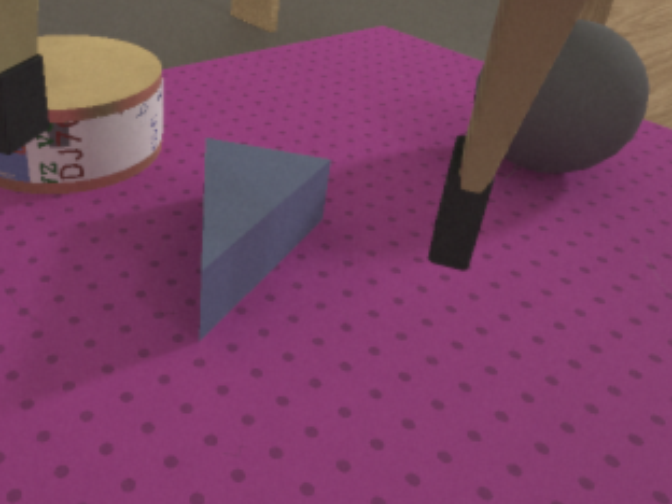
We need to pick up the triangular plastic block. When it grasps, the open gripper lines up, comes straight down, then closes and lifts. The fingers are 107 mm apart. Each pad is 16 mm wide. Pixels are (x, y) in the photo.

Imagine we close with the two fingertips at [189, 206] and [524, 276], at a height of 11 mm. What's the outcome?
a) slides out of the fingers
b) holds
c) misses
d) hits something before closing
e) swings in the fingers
b
